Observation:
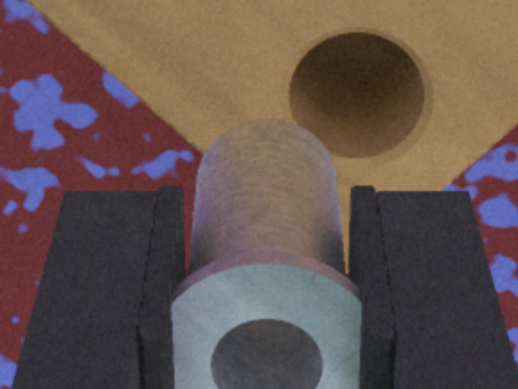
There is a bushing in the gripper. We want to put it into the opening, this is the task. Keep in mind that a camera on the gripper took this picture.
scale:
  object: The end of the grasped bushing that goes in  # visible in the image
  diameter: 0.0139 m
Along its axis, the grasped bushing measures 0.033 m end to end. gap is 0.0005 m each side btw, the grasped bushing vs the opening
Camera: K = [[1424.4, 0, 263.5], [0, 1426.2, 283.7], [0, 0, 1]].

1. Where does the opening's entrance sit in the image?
[356, 100]
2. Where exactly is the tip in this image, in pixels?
[266, 183]
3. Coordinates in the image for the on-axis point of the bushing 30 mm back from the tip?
[266, 347]
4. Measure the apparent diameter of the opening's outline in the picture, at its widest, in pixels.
136 px
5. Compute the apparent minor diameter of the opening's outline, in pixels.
126 px
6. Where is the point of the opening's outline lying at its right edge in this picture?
[424, 105]
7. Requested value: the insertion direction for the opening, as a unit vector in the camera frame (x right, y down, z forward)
[0.06, -0.50, 0.86]
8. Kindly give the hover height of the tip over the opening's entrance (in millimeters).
17.3 mm
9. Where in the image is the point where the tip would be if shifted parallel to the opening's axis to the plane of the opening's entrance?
[276, 113]
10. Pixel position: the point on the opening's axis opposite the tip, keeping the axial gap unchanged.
[355, 168]
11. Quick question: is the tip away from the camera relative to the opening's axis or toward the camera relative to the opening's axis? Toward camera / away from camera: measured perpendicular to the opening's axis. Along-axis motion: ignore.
Away
